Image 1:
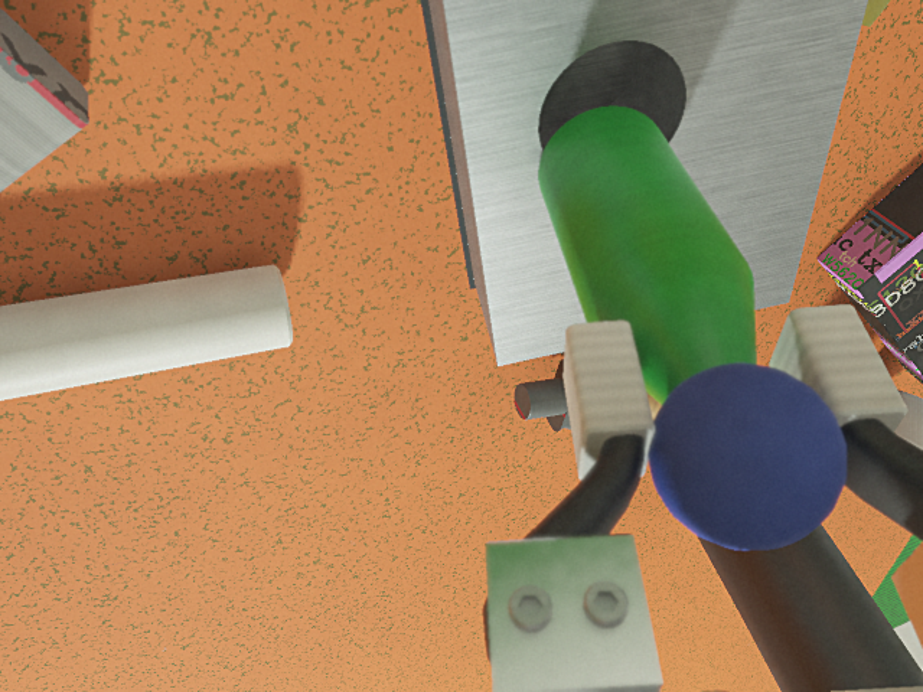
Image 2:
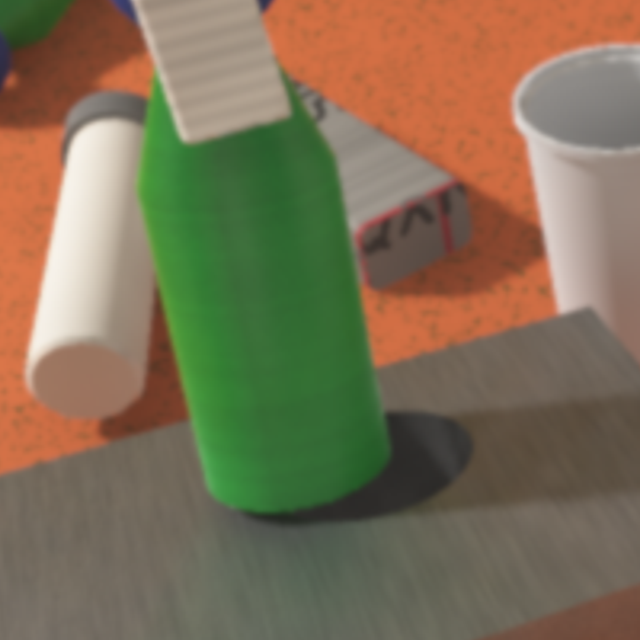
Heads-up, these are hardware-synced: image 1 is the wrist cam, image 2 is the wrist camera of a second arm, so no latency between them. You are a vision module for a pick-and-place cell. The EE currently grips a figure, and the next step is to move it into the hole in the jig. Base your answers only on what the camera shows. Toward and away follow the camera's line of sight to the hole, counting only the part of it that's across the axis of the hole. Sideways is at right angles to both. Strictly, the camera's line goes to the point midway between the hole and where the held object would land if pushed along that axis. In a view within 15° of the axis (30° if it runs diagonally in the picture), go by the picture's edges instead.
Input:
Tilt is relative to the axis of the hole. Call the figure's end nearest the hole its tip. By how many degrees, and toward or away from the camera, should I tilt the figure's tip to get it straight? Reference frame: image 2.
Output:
3.7 degrees, away from the camera.
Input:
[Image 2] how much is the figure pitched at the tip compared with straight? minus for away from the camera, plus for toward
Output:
+3.7°
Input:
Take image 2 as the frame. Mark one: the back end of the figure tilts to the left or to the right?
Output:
right
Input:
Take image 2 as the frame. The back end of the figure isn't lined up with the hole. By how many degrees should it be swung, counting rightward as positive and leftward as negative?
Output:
-3.1°
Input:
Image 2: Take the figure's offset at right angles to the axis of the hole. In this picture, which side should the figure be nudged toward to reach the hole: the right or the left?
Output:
It should be nudged toward the right.
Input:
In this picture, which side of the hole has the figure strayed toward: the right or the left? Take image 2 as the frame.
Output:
It has strayed toward the left.
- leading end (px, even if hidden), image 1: (601, 166)
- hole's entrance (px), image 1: (612, 116)
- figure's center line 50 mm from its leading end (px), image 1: (675, 317)
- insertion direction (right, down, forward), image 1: [-0.17, -0.70, 0.70]
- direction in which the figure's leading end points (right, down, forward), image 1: [-0.10, -0.67, 0.74]
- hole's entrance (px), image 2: (372, 463)
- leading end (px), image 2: (300, 467)
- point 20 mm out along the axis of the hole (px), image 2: (344, 350)
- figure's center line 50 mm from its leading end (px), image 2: (234, 154)
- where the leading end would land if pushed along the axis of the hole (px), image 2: (302, 475)
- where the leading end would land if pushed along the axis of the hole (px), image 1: (599, 163)
